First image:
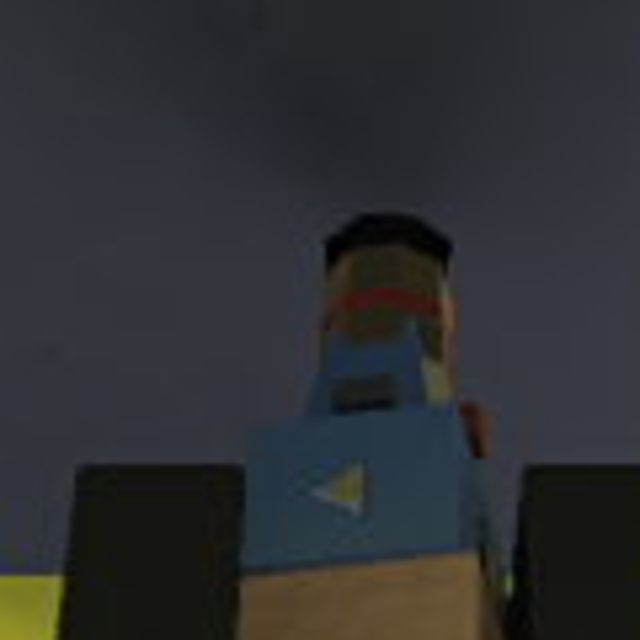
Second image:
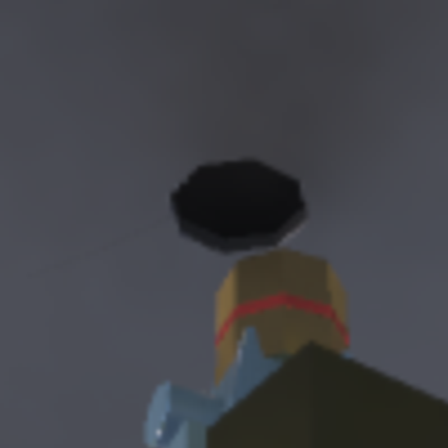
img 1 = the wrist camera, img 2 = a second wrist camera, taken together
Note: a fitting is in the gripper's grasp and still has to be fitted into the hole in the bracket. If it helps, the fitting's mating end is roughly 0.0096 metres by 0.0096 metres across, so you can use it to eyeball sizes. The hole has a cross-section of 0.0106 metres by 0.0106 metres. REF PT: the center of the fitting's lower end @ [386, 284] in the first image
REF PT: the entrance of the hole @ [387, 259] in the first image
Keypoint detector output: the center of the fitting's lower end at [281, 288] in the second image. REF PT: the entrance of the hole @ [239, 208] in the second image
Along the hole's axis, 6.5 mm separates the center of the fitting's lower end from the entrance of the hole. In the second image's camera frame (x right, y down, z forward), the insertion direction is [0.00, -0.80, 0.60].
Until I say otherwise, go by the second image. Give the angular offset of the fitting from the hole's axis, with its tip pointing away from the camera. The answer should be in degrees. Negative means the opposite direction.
0.2
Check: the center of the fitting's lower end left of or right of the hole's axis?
Right
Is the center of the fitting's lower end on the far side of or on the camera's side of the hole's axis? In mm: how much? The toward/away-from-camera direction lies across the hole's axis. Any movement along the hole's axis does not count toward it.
2 mm to the far side
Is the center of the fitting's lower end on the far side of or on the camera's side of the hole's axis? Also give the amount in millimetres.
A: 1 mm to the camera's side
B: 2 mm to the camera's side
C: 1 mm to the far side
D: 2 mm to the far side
D
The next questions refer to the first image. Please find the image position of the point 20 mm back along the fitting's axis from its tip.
[384, 488]
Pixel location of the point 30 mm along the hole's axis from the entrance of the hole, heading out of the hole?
[386, 559]
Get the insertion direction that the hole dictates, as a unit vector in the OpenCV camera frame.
[0.00, -0.80, 0.60]
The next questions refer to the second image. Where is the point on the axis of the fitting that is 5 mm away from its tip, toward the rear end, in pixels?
[282, 336]
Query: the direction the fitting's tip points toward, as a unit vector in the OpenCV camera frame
[-0.01, -0.80, 0.60]
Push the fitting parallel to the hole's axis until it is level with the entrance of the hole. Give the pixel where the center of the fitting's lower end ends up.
[281, 228]
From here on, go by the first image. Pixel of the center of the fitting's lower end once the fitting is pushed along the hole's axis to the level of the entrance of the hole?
[386, 225]
